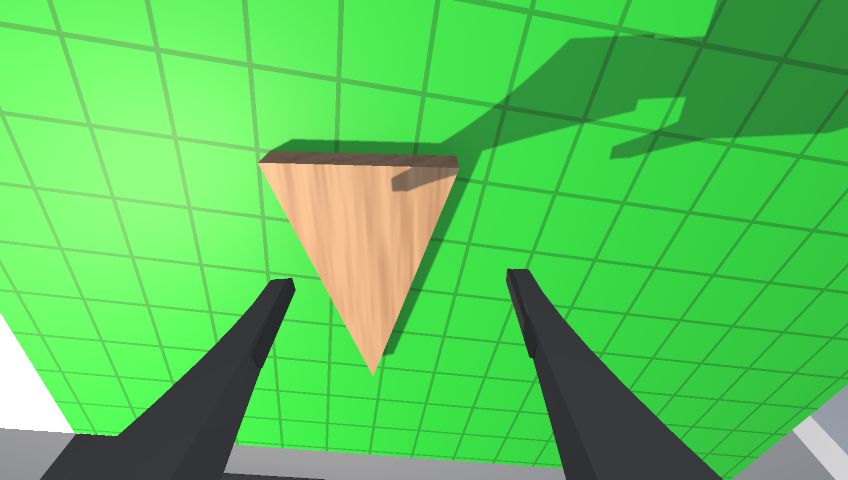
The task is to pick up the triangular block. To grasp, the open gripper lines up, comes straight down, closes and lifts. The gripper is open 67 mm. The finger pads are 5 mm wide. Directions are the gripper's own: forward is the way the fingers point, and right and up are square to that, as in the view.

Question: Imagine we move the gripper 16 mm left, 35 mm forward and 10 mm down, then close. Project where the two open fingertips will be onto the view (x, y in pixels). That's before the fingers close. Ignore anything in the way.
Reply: (286, 248) and (448, 241)

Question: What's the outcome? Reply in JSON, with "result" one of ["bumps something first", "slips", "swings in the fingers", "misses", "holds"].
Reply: {"result": "misses"}
